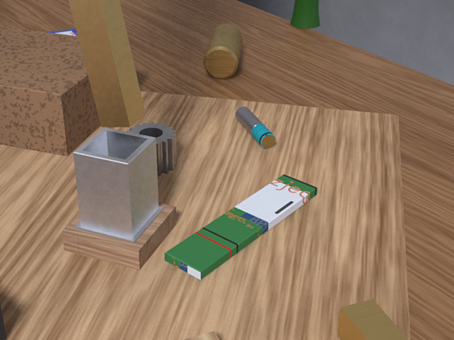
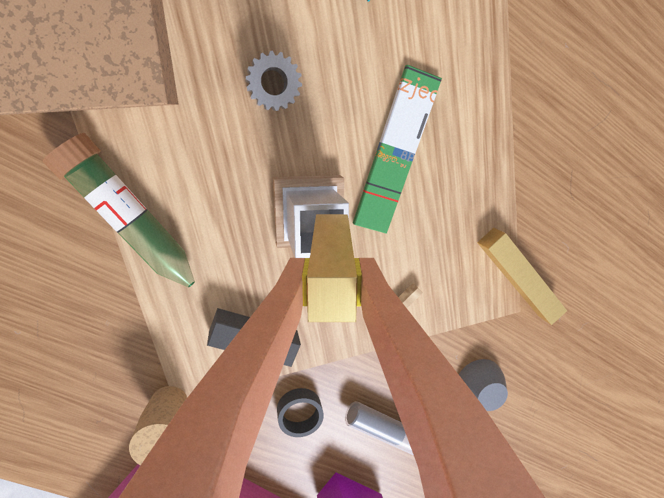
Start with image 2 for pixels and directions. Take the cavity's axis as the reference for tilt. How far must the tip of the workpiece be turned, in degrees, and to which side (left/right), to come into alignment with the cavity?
11 degrees, left
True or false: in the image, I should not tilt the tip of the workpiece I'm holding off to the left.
False
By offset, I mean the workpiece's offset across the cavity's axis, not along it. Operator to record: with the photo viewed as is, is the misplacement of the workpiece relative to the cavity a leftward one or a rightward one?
Rightward
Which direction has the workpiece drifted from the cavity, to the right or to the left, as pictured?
It has drifted to the right.
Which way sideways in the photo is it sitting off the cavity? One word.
right
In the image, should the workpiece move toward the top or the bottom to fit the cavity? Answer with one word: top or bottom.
bottom
